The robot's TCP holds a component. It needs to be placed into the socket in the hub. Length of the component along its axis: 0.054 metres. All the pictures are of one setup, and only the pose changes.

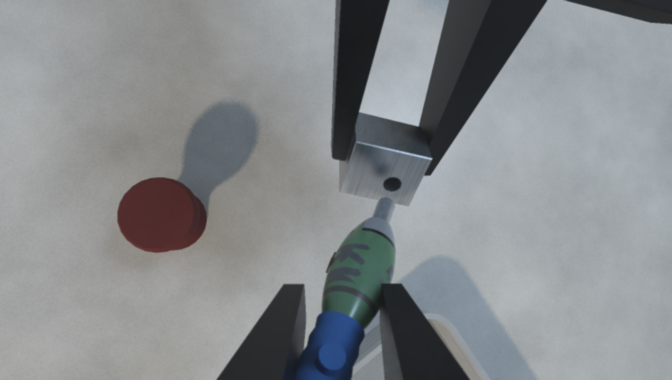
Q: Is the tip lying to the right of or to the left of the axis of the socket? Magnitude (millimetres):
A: left, 2 mm
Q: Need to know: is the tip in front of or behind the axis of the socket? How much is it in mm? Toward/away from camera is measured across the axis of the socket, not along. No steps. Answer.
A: 0 mm
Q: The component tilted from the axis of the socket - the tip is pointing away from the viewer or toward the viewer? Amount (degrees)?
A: away, 5°
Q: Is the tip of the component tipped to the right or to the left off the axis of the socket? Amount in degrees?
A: right, 18°
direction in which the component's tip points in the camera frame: [0.32, -0.57, 0.76]

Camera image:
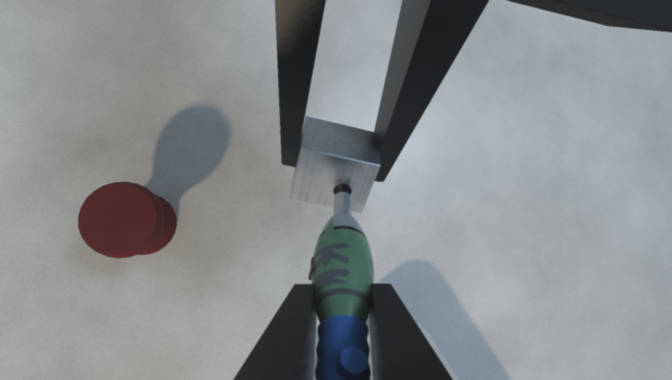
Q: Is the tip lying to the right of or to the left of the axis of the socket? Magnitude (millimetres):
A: 0 mm
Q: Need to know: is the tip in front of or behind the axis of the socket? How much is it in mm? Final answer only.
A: 0 mm
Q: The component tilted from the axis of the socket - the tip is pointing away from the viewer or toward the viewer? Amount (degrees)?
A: 0°
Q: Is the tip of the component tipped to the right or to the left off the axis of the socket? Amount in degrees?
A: 0°
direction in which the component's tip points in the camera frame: [0.01, -0.62, 0.78]

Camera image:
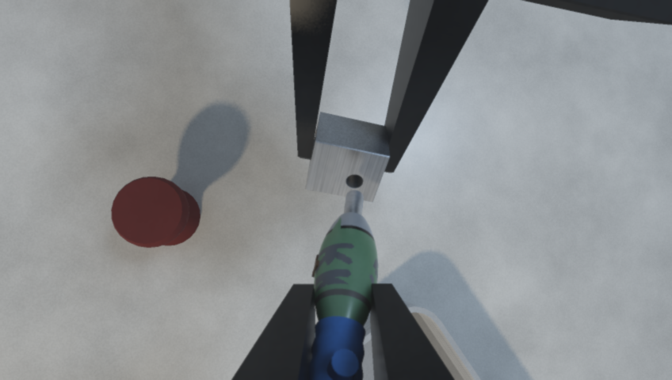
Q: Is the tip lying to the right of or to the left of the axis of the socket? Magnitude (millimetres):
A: 0 mm
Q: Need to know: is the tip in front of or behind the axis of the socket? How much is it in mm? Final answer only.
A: in front, 3 mm
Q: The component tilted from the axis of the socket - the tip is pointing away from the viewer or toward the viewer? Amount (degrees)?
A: toward, 1°
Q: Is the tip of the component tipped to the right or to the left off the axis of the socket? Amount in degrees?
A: right, 4°
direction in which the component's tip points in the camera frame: [0.10, -0.64, 0.76]

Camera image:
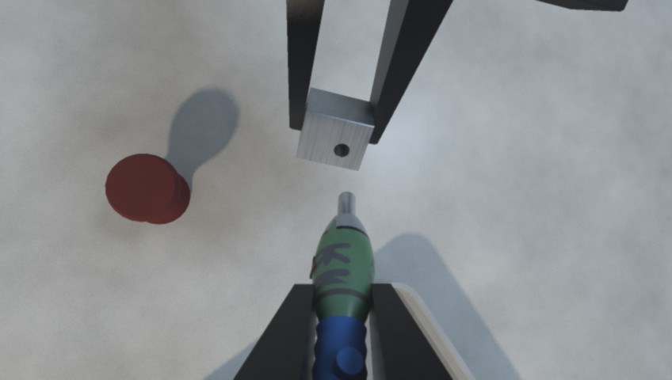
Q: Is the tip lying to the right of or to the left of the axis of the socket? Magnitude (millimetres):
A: right, 1 mm
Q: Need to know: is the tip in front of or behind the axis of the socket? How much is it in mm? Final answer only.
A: in front, 1 mm
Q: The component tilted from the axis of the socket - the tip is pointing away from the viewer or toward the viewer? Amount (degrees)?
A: 0°
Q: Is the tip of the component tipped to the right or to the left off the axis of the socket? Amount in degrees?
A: right, 2°
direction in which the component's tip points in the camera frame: [0.04, -0.62, 0.78]

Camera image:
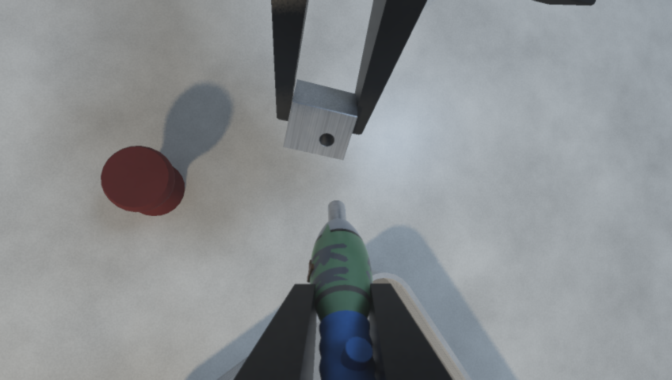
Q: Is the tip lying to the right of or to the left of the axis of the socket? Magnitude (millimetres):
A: right, 3 mm
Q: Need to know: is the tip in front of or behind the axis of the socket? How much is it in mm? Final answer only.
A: behind, 2 mm
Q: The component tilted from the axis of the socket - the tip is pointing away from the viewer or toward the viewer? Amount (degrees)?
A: away, 5°
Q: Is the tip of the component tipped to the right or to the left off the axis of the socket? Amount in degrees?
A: left, 3°
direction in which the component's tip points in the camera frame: [-0.05, -0.55, 0.84]
